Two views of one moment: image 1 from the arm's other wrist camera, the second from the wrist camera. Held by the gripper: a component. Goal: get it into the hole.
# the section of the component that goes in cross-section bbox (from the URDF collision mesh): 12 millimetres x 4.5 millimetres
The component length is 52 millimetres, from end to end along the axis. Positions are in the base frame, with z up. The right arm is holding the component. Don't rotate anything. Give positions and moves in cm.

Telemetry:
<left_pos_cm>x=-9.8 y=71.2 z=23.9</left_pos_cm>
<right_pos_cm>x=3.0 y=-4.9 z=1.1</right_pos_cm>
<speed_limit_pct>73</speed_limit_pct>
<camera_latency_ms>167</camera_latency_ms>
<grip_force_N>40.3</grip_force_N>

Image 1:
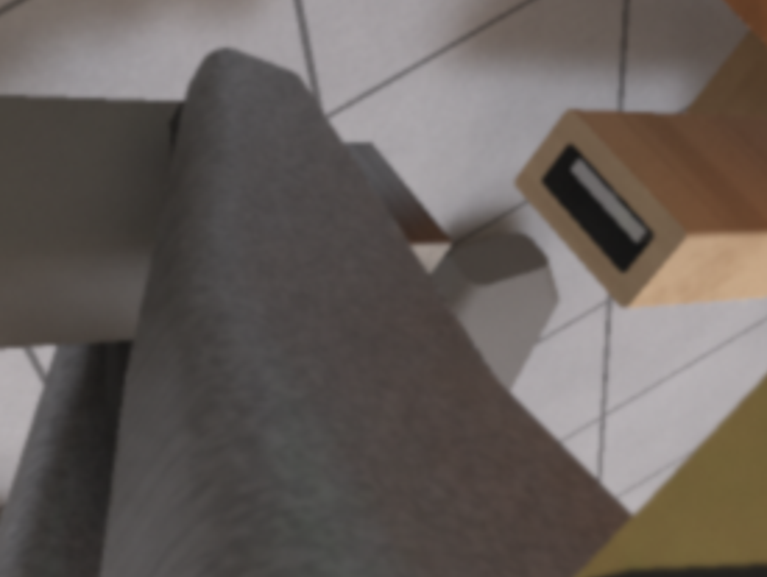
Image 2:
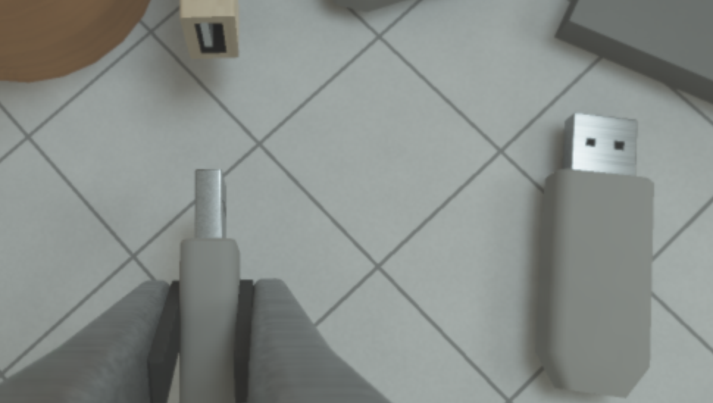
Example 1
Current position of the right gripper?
x=3.0 y=-4.9 z=1.1
